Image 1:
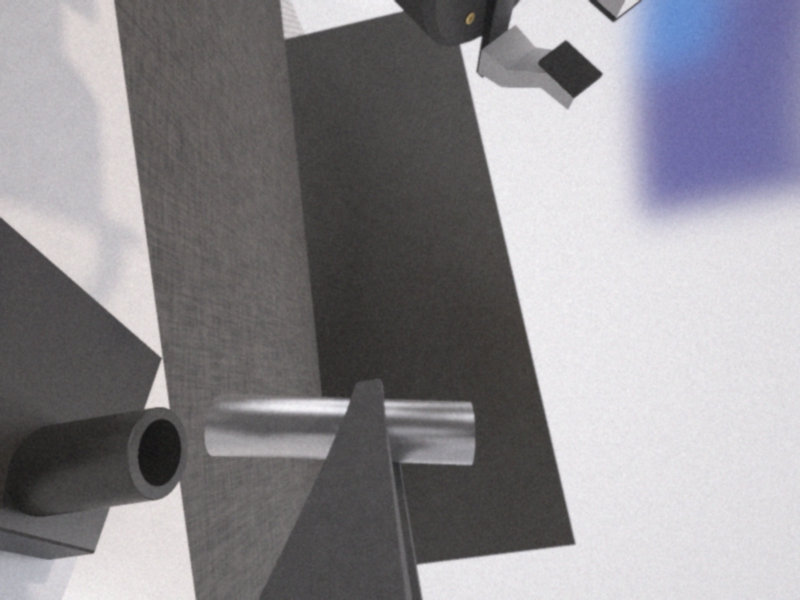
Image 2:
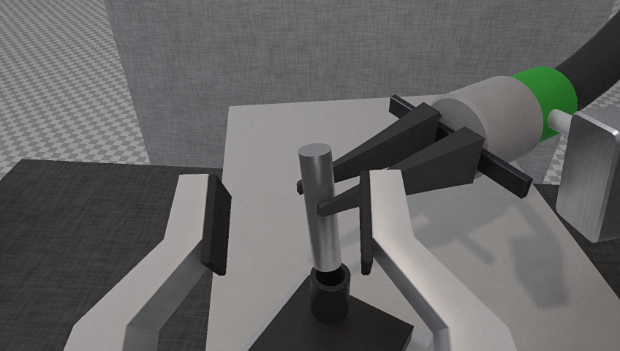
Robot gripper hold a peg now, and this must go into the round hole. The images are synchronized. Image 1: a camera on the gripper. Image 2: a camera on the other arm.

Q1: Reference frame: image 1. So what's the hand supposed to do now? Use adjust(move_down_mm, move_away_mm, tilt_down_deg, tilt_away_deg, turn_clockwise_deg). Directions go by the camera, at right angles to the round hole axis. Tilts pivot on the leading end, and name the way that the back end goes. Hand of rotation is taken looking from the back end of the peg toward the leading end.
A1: adjust(5.8, -2.3, -11, -7, 0)
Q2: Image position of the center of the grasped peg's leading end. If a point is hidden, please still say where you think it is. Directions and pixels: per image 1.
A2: [219, 424]
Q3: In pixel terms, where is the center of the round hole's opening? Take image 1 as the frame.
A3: [161, 451]
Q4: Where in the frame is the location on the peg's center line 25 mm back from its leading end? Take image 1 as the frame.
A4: [294, 426]
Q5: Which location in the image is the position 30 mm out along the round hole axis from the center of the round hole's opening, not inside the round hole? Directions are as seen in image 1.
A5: [248, 437]
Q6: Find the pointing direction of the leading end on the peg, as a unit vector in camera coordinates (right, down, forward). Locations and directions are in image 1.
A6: [-1.00, -0.03, 0.02]
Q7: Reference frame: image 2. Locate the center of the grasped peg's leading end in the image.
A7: [327, 262]
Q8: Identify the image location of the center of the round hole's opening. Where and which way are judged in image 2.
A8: [330, 274]
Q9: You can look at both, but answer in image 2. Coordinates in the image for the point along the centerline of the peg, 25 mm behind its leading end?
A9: [323, 231]
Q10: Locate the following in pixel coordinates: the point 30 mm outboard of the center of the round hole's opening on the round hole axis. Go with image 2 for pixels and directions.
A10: [331, 245]
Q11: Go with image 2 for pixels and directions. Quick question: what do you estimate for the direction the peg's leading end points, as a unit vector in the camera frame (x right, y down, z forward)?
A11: [0.11, 0.88, 0.47]
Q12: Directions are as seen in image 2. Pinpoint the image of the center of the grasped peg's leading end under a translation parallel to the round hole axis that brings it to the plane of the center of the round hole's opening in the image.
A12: [326, 280]
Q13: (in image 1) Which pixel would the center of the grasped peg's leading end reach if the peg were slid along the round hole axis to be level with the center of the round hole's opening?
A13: [165, 432]
